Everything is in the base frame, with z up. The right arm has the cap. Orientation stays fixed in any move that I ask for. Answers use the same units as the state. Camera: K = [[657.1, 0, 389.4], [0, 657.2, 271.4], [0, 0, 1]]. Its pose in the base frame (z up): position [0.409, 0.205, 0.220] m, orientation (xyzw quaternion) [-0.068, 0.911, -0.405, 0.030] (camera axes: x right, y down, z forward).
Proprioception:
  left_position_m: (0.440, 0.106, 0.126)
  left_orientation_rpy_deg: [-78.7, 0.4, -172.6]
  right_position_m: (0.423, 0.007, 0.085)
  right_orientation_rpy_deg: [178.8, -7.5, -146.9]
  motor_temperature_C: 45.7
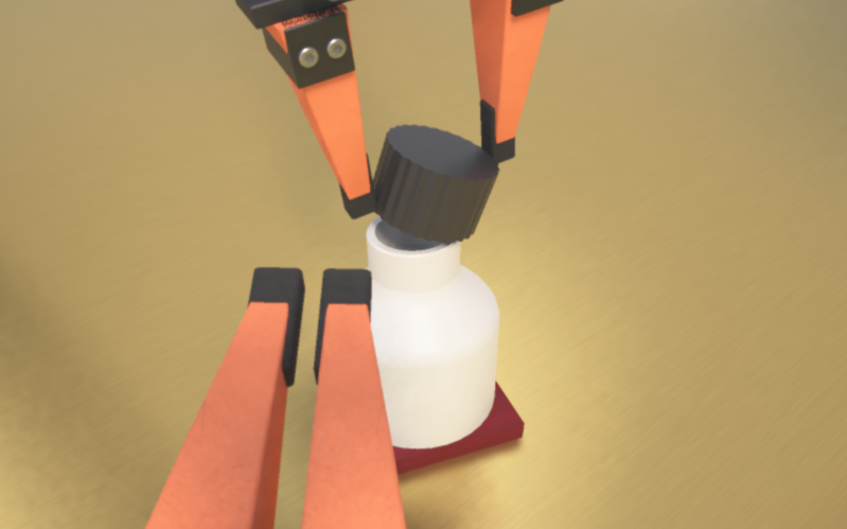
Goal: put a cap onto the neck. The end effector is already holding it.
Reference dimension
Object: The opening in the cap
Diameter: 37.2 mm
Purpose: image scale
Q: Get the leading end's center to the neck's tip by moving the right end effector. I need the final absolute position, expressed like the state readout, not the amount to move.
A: (0.426, 0.010, 0.078)
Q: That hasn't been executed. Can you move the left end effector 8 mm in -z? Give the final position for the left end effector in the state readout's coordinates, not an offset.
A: (0.440, 0.106, 0.118)
